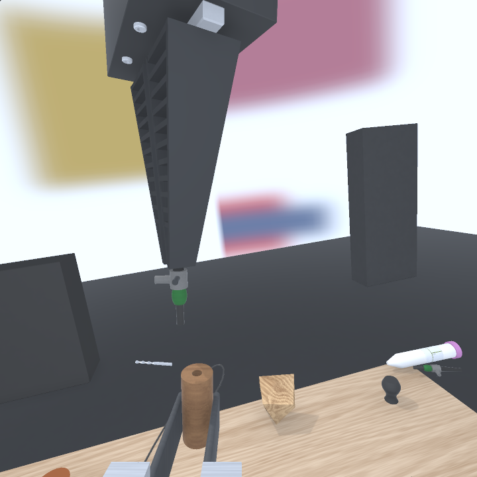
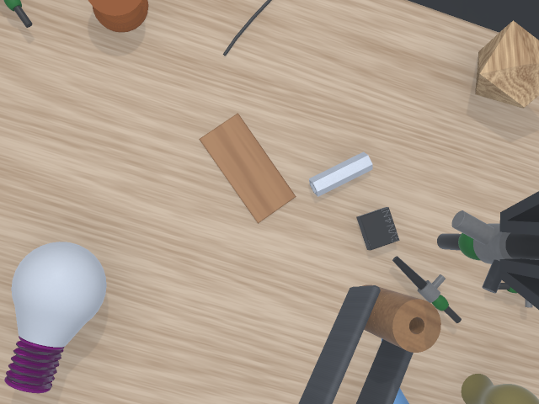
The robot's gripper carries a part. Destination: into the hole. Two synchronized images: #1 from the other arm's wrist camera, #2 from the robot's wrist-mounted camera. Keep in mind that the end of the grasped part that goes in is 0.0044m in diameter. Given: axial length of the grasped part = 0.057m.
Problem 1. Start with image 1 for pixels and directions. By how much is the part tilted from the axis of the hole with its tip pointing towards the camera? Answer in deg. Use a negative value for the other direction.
1.1
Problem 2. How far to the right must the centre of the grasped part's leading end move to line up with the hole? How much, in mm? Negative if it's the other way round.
8.1
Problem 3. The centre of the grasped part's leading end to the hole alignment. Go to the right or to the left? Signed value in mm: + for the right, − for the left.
8.1
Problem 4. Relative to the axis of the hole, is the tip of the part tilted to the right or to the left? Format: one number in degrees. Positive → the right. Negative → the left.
0.8
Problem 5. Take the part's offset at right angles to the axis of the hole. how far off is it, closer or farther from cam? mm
farther, 24.6 mm
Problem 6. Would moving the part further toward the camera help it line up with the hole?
Yes
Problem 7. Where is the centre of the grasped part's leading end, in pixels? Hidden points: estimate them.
(180, 323)
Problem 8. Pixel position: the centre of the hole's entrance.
(197, 372)
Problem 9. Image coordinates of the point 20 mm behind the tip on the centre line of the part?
(179, 290)
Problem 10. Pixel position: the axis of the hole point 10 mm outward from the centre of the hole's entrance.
(196, 354)
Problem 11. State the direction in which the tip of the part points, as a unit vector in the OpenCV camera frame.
[0.01, 0.99, 0.15]
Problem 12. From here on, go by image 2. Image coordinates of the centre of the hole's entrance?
(417, 325)
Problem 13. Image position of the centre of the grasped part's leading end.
(443, 241)
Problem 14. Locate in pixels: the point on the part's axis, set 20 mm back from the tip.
(486, 243)
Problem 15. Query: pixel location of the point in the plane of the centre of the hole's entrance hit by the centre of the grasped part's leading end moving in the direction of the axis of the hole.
(417, 238)
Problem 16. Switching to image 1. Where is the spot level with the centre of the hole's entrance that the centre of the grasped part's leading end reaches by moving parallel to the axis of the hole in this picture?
(181, 347)
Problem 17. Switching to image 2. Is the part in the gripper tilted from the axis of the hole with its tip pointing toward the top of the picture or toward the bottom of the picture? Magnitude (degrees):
1.2 deg down
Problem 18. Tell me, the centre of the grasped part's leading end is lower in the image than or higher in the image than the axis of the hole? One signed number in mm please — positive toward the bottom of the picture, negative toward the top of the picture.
-25.2
